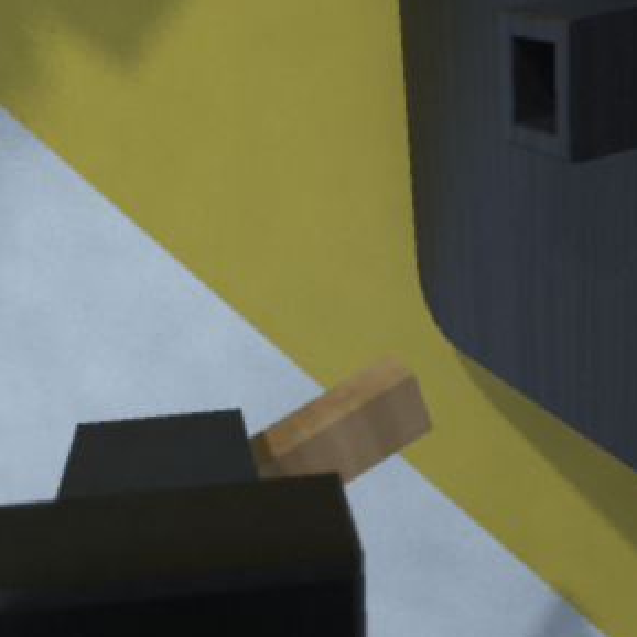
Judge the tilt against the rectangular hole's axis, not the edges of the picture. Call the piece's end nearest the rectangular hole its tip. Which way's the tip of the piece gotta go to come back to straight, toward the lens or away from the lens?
Away

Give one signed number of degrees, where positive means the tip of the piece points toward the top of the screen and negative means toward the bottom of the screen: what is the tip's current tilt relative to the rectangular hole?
13.5

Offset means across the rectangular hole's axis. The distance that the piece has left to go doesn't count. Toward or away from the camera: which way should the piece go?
Toward the camera

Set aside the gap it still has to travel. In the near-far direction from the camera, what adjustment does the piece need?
Move it nearer the camera.

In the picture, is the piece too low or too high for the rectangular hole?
It's too low in the picture.

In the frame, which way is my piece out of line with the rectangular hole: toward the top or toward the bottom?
bottom
